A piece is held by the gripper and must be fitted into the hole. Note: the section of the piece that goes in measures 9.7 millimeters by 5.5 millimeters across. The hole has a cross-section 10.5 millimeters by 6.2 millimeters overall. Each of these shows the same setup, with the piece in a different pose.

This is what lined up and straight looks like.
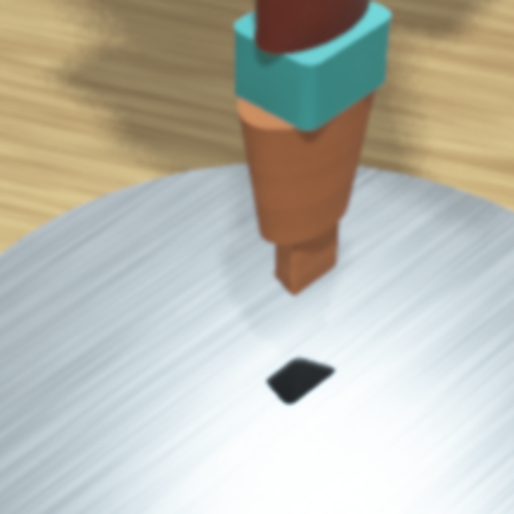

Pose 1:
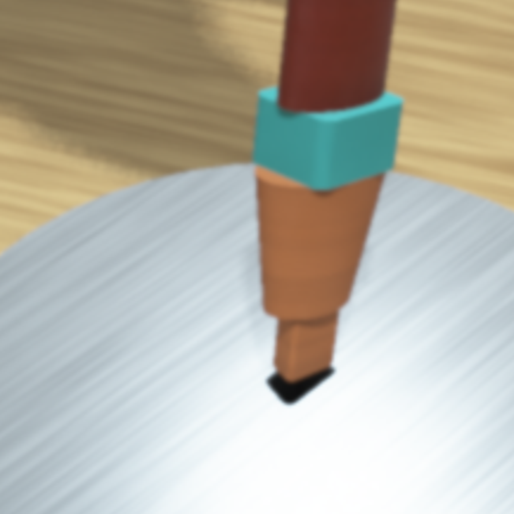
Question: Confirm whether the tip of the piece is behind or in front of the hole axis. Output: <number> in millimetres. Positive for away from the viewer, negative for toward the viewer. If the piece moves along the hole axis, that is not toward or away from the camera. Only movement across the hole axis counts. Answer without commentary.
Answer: -3.5
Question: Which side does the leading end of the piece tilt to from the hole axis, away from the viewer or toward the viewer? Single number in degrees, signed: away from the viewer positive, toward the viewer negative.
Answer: -16
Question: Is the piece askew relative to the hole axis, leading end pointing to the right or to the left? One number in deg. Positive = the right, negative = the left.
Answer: -4
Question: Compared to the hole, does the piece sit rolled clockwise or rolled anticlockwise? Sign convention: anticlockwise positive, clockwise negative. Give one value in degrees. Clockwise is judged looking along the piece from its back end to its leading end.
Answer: -3
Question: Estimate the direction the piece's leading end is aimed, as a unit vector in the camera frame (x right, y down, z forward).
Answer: [-0.09, 0.83, 0.55]

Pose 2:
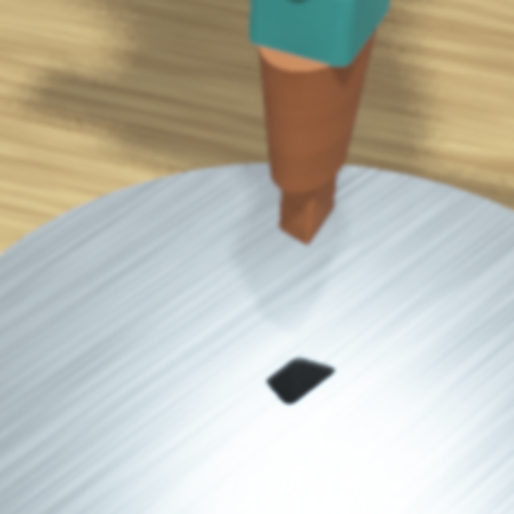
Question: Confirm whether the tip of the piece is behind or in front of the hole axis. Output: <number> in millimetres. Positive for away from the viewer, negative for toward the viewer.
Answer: 0.1
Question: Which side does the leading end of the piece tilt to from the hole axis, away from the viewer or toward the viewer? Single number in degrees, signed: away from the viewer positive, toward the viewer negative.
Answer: 0
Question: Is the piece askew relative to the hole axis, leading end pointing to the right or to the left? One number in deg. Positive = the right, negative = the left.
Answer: -2
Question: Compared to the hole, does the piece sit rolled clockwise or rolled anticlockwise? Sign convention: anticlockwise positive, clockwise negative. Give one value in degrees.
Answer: 18
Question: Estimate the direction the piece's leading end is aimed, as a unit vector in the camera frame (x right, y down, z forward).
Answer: [-0.03, 0.66, 0.75]

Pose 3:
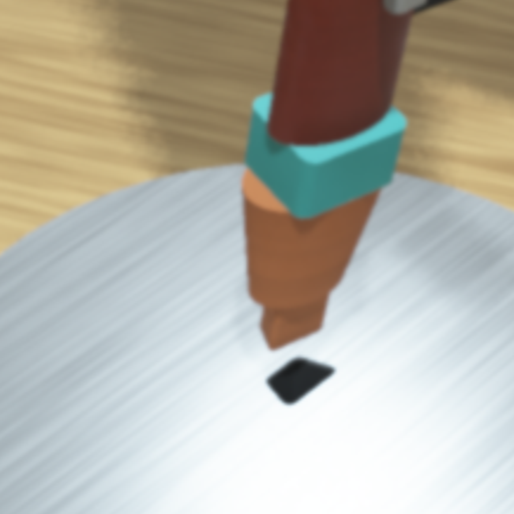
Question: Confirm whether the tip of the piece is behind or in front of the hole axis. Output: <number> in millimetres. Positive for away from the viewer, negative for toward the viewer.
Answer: 0.1
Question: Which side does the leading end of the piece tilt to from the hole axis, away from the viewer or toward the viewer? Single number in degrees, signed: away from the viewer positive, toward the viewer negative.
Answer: 6
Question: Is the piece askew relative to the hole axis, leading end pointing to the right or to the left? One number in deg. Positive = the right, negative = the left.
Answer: -7
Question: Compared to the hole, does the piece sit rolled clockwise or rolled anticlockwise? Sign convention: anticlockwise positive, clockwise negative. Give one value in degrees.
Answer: -12
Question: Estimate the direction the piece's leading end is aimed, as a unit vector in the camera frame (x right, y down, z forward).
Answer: [-0.12, 0.58, 0.81]

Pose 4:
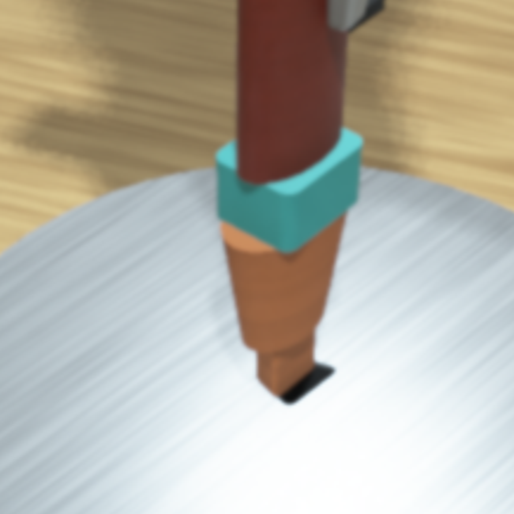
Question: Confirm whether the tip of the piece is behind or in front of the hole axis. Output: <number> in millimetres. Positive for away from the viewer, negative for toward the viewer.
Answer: -0.2
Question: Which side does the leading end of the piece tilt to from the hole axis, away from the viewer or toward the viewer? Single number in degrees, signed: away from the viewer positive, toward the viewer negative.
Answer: 0
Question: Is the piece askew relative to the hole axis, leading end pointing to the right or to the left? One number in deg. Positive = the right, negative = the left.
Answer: 0
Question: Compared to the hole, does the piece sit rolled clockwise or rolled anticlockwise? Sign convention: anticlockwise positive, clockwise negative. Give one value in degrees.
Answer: 2
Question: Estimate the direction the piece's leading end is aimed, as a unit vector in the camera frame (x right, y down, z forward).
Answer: [-0.01, 0.66, 0.75]

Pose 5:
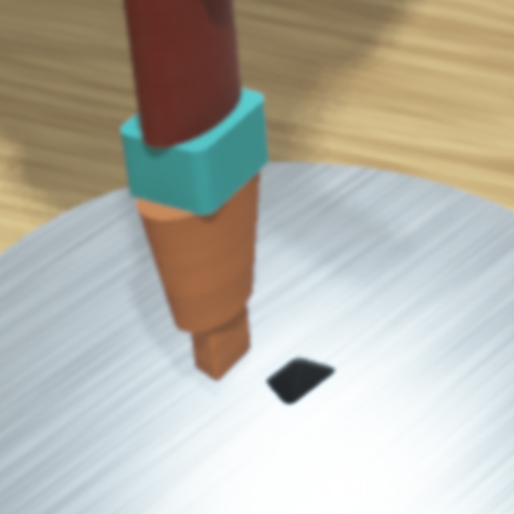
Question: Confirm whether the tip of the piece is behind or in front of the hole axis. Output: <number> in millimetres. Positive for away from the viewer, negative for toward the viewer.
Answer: -1.9
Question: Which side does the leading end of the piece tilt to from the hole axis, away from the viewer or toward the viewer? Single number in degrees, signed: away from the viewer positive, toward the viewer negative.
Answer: -5
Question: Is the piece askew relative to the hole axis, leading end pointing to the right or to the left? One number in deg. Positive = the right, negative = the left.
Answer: 6
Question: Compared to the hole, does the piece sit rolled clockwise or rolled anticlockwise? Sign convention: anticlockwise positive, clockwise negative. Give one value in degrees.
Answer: 10
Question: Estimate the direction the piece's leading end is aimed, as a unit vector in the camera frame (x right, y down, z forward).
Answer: [0.09, 0.73, 0.68]

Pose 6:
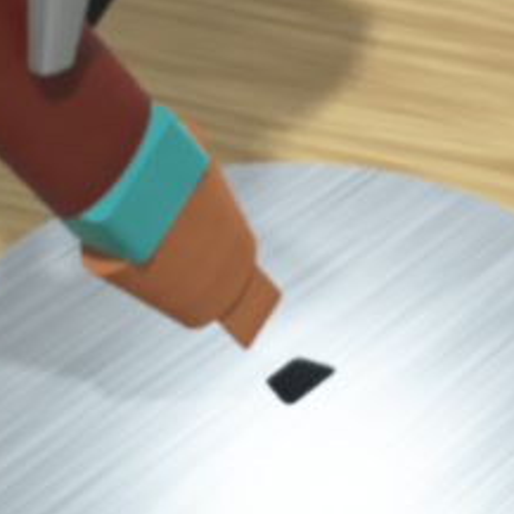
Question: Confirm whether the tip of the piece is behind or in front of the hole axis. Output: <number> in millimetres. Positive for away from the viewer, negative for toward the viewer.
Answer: -8.3
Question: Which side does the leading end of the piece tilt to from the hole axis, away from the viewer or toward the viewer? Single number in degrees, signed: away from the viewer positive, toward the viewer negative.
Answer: 17
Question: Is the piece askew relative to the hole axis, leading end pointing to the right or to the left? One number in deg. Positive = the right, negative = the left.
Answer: 27
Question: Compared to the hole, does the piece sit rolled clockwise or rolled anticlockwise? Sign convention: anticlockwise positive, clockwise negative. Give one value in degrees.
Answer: 2
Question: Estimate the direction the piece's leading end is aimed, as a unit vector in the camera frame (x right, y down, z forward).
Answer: [0.46, 0.37, 0.80]

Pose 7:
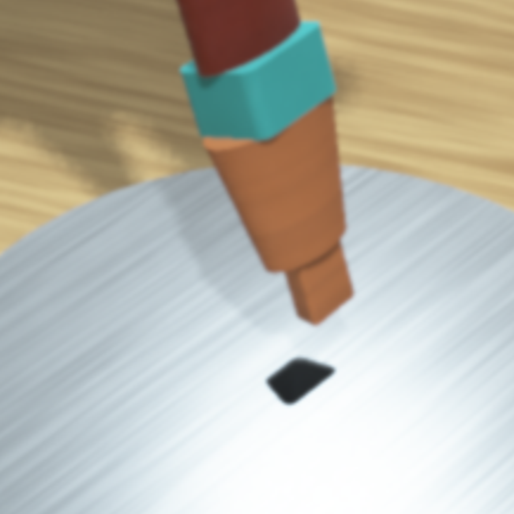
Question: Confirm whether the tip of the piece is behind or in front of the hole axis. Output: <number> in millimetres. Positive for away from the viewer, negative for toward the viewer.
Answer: 3.6
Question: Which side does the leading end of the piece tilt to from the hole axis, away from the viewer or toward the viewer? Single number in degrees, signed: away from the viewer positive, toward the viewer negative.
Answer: -13
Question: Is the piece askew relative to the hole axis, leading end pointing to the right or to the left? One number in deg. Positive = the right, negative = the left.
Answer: 17
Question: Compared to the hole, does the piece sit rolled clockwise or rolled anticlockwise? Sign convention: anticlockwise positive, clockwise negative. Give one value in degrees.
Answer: 3
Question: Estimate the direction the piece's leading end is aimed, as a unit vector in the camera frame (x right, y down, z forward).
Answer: [0.27, 0.79, 0.54]
